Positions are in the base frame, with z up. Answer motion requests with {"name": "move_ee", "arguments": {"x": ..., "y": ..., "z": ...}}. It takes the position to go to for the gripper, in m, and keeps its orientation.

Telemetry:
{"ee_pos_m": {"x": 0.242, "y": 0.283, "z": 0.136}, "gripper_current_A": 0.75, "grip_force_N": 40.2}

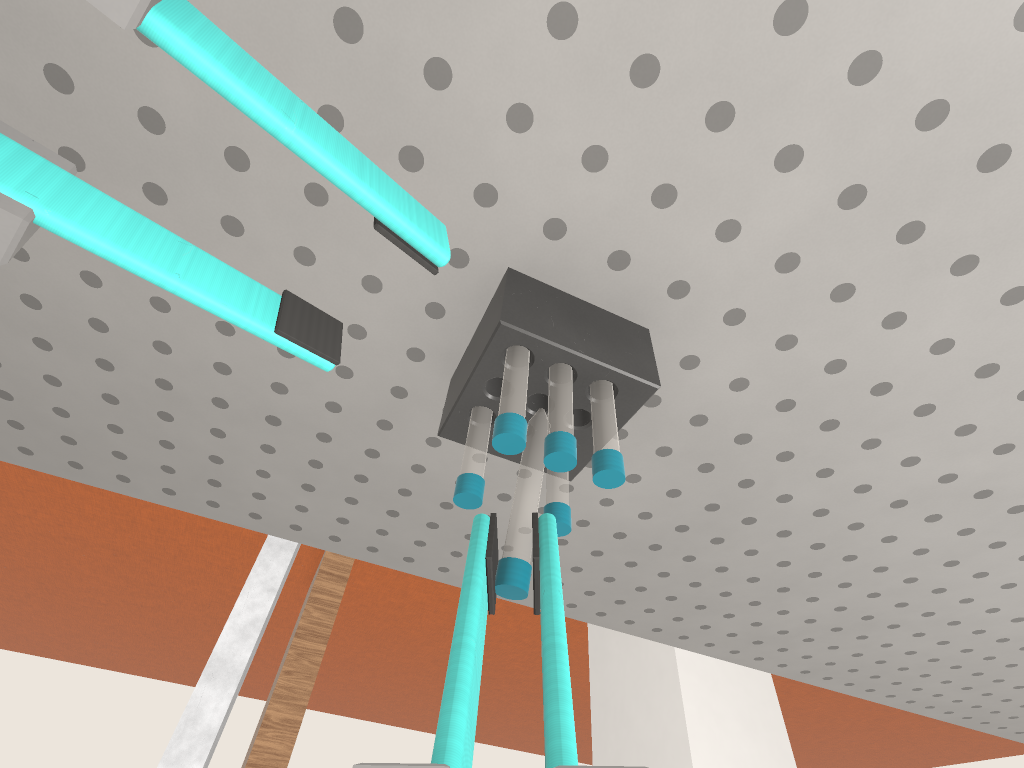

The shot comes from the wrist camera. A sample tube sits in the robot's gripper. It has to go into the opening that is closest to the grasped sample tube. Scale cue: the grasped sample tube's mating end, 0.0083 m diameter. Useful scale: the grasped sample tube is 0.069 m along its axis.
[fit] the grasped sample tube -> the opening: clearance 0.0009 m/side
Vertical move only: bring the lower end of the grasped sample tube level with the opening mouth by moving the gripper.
{"name": "move_ee", "arguments": {"x": 0.242, "y": 0.283, "z": 0.135}}
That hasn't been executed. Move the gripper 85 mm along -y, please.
{"name": "move_ee", "arguments": {"x": 0.242, "y": 0.198, "z": 0.136}}
